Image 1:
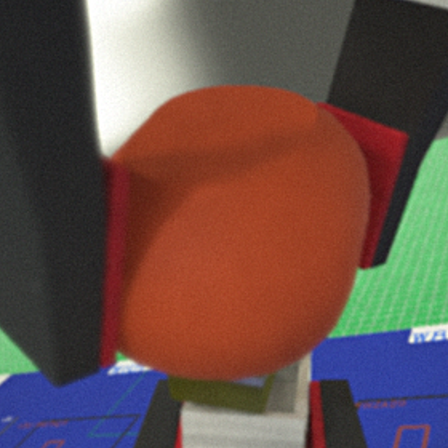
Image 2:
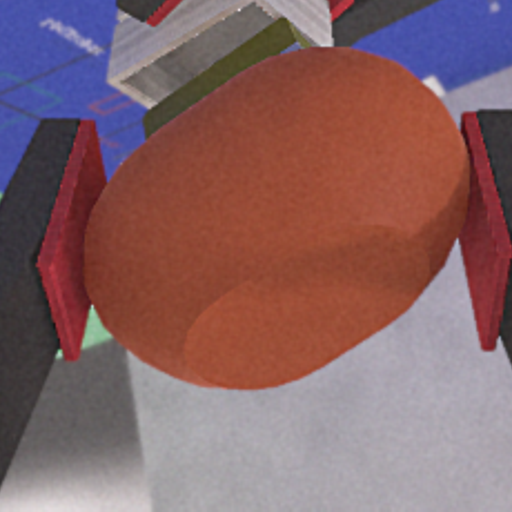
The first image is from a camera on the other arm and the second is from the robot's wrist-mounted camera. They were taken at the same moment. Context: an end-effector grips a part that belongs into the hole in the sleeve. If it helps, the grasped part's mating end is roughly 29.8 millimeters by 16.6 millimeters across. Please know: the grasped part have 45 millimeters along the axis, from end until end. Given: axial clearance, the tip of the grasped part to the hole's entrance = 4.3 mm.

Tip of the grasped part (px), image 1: (240,350)
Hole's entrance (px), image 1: (255,365)
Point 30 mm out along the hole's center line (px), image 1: (256,217)
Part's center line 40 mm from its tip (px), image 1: (226,158)
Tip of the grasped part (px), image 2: (239,89)
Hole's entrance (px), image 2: (219,69)
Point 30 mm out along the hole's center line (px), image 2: (212,223)
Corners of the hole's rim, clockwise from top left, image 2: (122,82), (253,3), (318,56), (190,125)
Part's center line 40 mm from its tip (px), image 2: (300,281)
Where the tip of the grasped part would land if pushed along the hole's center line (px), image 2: (239,70)
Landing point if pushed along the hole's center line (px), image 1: (240,370)
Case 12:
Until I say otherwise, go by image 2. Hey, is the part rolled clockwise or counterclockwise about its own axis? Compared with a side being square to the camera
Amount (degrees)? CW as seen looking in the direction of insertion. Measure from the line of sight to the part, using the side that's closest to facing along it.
Counterclockwise, 22°
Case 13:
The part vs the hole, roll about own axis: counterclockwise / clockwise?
Clockwise
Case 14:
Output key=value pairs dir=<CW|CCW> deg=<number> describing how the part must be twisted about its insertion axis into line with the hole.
dir=CCW deg=7
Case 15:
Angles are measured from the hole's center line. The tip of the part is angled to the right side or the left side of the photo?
It is angled to the left side.
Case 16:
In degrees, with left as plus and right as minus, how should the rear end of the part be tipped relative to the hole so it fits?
+12°
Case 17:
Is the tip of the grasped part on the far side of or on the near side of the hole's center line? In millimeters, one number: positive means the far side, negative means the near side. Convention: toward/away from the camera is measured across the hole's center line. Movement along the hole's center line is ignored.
+0.2
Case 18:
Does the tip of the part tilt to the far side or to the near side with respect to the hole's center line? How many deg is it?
Far side, 11°
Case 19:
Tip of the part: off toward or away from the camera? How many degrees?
Away, 11°
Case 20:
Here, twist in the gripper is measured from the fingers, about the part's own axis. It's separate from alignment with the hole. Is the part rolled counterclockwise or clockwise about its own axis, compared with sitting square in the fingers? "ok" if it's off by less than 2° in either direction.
Counterclockwise
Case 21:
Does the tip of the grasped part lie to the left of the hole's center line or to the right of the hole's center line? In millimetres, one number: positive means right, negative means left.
+3.6
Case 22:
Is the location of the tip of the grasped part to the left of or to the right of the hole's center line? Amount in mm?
Right, 3.6 mm
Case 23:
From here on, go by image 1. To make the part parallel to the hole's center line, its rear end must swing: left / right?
Right
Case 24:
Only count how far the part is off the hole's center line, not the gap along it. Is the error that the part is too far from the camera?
No
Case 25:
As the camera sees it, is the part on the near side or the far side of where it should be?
the near side
